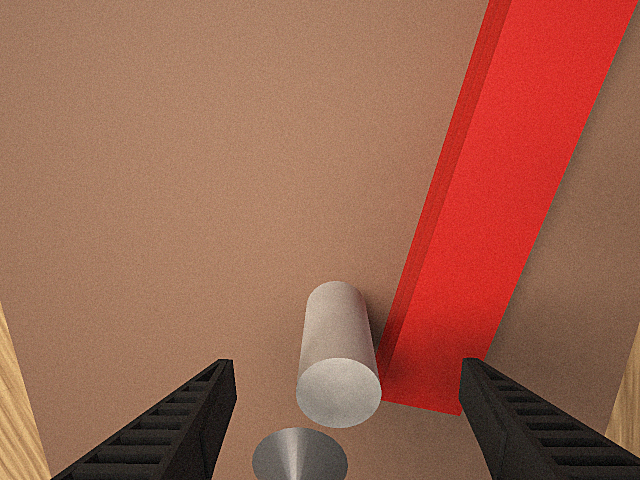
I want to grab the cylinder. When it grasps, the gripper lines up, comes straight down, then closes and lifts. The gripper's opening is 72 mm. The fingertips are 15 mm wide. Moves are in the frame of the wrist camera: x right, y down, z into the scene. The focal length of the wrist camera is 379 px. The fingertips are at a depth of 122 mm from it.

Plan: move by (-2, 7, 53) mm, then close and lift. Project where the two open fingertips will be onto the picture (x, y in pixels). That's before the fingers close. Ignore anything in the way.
(256, 353) and (413, 352)

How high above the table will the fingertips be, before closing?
42 mm

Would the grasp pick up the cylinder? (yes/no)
yes
